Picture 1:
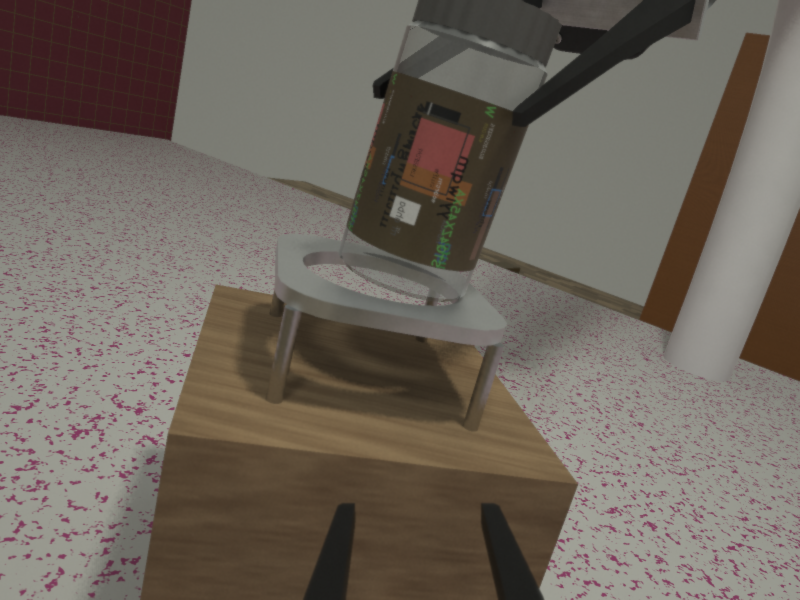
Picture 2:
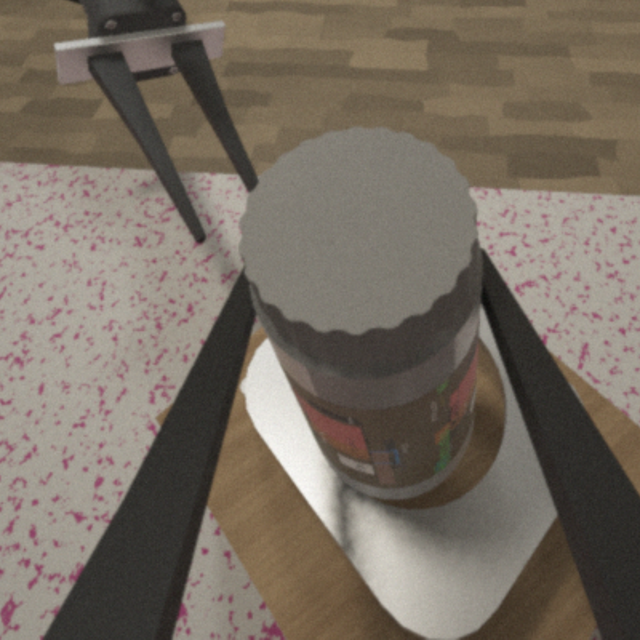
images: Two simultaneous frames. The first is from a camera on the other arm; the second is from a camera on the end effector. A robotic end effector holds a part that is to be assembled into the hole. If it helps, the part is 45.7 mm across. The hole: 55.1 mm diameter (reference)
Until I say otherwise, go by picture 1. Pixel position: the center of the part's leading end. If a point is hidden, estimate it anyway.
(400, 275)
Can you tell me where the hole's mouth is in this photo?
(382, 276)
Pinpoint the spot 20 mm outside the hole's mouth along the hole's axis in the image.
(396, 220)
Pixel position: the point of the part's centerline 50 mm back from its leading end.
(449, 132)
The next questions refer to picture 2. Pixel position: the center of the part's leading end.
(391, 402)
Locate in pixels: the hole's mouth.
(408, 391)
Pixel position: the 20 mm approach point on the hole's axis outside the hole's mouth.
(410, 361)
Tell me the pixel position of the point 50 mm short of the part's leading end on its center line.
(375, 317)
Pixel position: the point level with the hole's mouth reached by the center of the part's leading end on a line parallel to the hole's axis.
(391, 404)
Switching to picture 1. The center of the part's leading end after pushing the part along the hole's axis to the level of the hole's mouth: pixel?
(399, 280)
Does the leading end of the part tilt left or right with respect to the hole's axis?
left
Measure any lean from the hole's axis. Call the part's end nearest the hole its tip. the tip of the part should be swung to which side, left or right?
right
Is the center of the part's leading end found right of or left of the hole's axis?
right
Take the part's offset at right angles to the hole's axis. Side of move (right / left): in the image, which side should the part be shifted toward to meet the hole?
Left
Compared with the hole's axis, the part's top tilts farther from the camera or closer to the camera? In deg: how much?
closer, 2°
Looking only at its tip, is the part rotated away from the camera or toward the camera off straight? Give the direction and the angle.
Away from the camera, 2°
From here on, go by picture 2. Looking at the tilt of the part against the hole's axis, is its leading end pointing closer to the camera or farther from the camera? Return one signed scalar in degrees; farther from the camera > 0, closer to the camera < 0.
1
